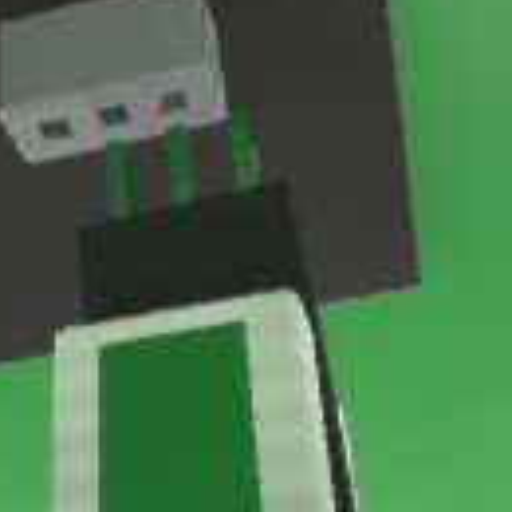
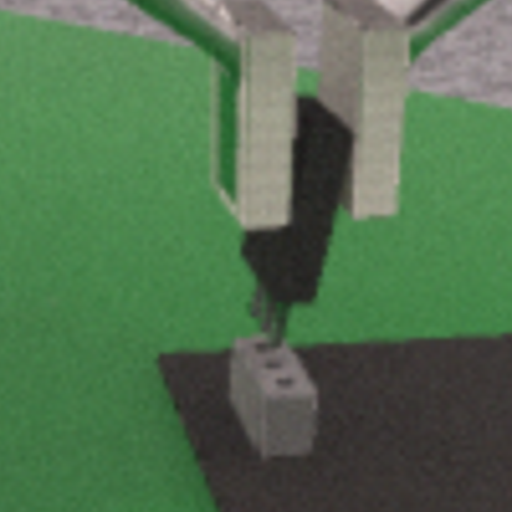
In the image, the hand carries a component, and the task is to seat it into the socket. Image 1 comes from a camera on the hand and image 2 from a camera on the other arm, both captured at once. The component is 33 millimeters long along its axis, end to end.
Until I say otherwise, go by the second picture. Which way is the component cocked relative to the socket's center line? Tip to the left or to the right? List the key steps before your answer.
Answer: Tip at [264, 329]
30 mm back along its center line: [310, 129]
If it were straight, that would be at [281, 127]
The difference has a component of 28.8 px to the right
At about 7.49 px/mm, that's 28.8 / 7.49 = 3.8 mm
Its tail end leans asin(3.8 / 30) = 7° that way, so its tip points to the left
Answer: left
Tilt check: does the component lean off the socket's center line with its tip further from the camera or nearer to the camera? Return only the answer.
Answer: nearer
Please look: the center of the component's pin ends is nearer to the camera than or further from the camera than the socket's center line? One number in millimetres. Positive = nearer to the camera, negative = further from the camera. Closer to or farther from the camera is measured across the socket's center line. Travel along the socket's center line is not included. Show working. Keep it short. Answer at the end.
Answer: The second picture: tip at [264, 329], socket at [274, 363]
The first picture: tip at [176, 129], socket at [113, 118]
Let g be the gap along the axis, d the offset away from the second picture's camera, and s the offset to the right in the second picture
s ≈ -1.9 mm
In the second picture it looks 4.7 mm out along the axis: 0.89 g + 0.47 d = 4.7
In the first picture it looks 4.9 mm across the axis (right is positive): 1.0 d - 0.05 s = 4.9
Solving: g = 2.7 mm, d = 4.8 mm
Answer: -4.8
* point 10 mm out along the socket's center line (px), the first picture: [120, 221]
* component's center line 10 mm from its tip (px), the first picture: [192, 245]
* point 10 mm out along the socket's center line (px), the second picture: [280, 299]
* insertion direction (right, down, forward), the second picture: [-0.09, 0.88, 0.46]
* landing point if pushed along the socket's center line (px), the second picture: [262, 346]
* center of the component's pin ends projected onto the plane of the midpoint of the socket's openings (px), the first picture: [173, 102]
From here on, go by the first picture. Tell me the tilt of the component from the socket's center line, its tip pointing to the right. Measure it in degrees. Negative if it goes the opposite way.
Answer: -2
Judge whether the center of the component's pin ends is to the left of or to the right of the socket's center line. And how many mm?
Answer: 5.0 mm right
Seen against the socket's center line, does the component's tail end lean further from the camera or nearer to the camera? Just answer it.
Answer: further
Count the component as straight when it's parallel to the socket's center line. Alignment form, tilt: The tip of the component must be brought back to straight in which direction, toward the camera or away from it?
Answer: The tip must be brought back 8° away from the camera.
